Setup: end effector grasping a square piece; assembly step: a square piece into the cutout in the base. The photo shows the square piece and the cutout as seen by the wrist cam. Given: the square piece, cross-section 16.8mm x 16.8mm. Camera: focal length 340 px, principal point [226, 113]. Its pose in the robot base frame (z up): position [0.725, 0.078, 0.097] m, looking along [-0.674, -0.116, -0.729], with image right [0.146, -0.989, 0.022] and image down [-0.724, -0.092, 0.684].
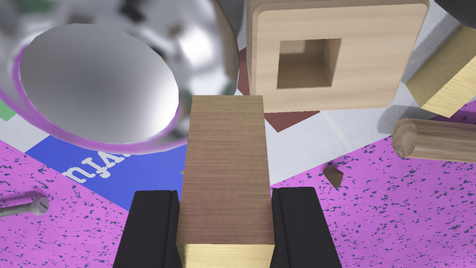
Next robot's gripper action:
Tilt the square piece's tail end 3° right and 4° to the near side, pivoting on its tip. Move the square piece 25.4 mm right and 10.8 mm to the far side. Then slide it straight in.

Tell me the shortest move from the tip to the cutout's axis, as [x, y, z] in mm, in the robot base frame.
[-0.5, -27.6, 0.0]

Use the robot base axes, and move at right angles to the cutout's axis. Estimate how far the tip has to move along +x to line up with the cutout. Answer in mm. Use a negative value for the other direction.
-0.5

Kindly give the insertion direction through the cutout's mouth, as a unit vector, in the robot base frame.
[0.00, 0.00, -1.00]

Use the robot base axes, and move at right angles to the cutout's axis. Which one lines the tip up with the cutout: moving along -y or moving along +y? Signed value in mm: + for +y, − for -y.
-27.6
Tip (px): [227, 118]
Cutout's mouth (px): [307, 65]
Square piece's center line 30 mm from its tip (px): [226, 230]
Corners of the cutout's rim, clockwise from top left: [280, 41], [341, 38], [331, 86], [276, 88]
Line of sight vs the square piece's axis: 48°
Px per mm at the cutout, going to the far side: 2.4
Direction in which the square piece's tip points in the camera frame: [0.01, -0.74, 0.68]
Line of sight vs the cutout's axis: 38°
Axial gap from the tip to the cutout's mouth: 29.7 mm
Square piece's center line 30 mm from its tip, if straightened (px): [231, 225]
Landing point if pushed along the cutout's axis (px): [225, 54]
